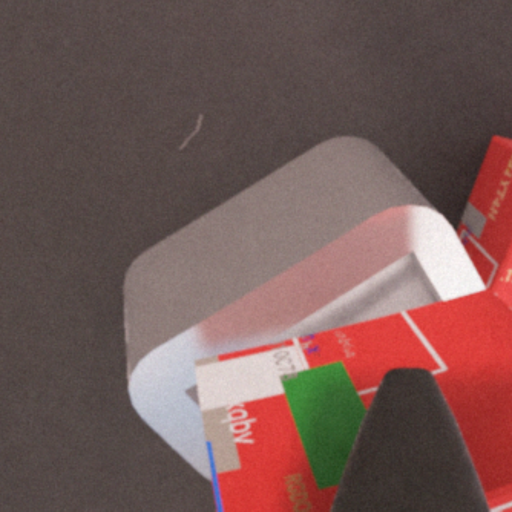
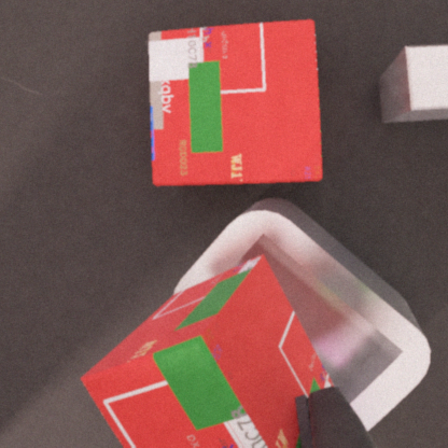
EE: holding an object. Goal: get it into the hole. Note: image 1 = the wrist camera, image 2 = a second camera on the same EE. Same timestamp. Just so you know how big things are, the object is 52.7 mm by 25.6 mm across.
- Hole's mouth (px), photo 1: (329, 365)
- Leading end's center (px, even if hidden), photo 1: (356, 384)
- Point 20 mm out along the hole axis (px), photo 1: (359, 427)
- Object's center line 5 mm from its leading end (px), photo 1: (363, 398)
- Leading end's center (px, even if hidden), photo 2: (267, 361)
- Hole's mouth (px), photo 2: (304, 328)
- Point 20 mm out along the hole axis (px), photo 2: (301, 354)
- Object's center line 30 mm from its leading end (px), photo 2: (238, 425)
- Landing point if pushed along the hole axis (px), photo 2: (273, 337)
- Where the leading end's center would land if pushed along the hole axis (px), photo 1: (329, 329)

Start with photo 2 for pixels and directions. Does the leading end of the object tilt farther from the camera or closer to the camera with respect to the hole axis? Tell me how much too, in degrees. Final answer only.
Closer, 5°

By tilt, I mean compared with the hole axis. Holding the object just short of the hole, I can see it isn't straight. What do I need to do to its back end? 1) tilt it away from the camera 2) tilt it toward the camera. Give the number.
2

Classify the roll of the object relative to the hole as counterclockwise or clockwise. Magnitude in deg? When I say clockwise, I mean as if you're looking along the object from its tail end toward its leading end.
Clockwise, 22°

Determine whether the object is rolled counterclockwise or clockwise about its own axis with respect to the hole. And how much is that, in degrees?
Clockwise, 22°

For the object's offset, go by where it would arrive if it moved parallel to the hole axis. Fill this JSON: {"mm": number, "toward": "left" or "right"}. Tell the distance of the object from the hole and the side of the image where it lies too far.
{"mm": 8, "toward": "left"}

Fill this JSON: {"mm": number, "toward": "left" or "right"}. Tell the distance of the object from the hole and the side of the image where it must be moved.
{"mm": 8, "toward": "right"}

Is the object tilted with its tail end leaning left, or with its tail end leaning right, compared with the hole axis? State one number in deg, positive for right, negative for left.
-4

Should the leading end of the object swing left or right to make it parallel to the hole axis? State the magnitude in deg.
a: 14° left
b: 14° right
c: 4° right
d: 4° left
d

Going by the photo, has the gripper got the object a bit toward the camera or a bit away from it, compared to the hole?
A bit away from the camera, 4 mm.

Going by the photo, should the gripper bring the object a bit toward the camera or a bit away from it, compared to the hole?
A bit toward the camera, 4 mm.
